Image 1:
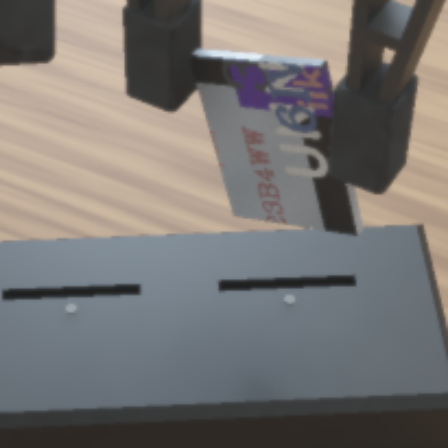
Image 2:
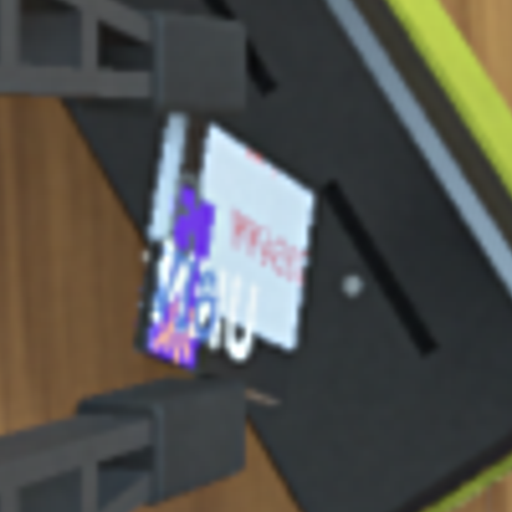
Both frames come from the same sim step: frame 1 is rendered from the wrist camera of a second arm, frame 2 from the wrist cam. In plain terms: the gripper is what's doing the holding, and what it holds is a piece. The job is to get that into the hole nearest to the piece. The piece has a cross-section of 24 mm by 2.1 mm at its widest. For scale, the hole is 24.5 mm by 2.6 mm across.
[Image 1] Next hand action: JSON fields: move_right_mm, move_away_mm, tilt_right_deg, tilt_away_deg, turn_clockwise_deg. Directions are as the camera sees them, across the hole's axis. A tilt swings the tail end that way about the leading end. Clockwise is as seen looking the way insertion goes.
{"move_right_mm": -0.9, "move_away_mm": 3.1, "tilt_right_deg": 15, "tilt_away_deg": -10, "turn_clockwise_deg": -34}
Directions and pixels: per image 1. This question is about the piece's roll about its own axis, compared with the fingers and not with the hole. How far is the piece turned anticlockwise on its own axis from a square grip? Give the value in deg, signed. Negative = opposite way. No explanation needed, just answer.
0
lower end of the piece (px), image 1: (297, 223)
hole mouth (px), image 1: (287, 283)
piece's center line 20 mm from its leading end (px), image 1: (271, 122)
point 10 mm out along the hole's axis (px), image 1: (290, 244)
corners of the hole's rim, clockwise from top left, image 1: (217, 280), (354, 274), (356, 285), (218, 291)
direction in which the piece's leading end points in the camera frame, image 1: [0.24, 0.79, 0.56]
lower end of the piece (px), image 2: (291, 298)
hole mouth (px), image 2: (378, 267)
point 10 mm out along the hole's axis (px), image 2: (343, 274)
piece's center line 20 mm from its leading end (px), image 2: (214, 256)
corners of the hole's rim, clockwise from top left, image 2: (319, 189), (334, 177), (439, 347), (423, 358)
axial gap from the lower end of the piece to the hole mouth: 18.7 mm
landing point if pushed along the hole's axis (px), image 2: (360, 284)
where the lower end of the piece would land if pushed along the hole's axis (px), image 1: (291, 296)
